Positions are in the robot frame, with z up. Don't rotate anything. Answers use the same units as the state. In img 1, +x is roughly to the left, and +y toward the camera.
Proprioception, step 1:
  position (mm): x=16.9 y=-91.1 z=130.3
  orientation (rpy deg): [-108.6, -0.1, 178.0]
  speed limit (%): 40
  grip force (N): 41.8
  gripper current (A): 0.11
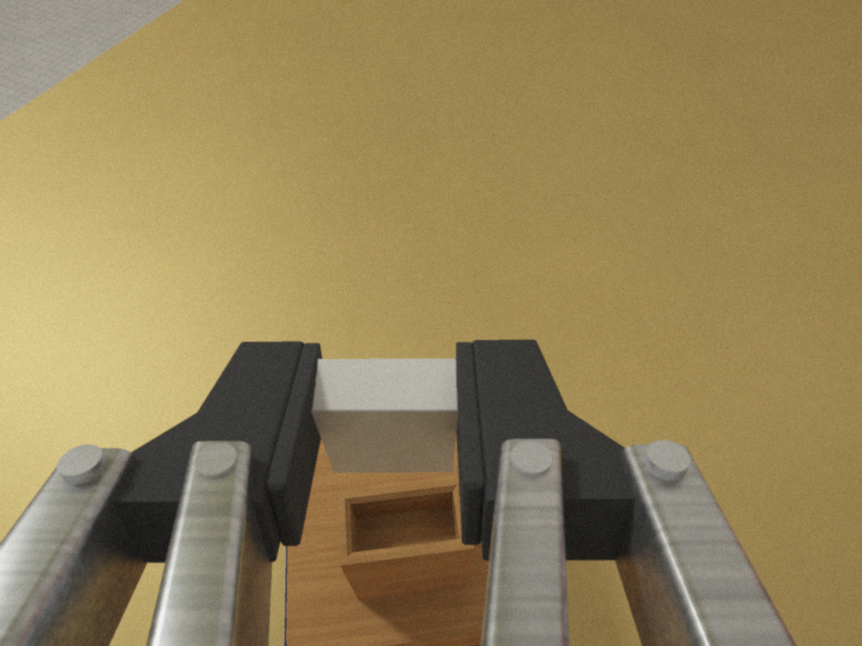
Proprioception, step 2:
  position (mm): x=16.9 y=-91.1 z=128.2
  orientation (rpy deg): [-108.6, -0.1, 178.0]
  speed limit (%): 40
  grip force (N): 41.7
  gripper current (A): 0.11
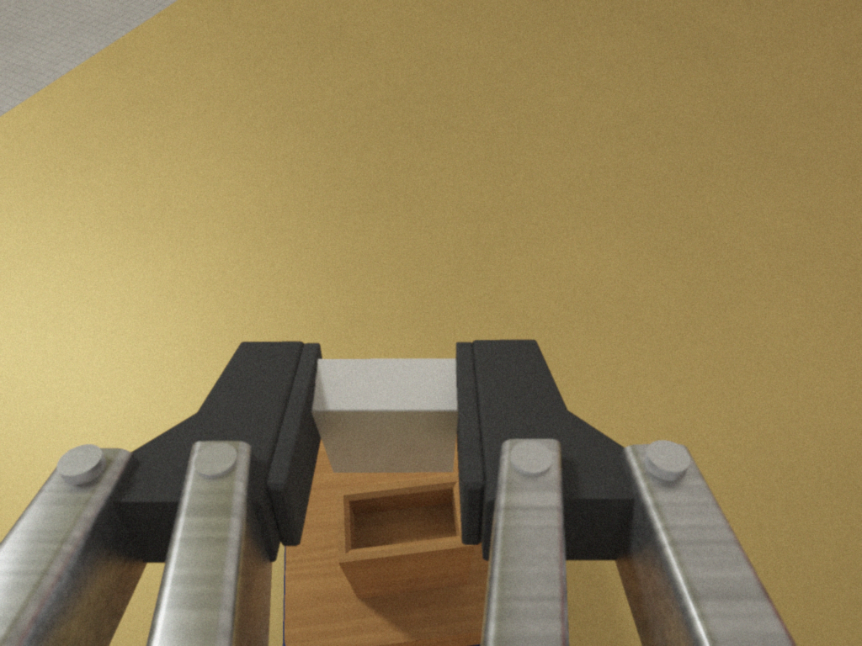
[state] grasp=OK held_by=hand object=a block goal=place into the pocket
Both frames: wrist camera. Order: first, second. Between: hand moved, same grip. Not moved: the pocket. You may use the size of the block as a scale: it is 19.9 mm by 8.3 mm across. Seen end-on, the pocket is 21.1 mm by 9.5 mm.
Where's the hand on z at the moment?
128.2 mm
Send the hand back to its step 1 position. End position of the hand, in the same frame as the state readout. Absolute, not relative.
x=16.9 y=-91.1 z=130.3
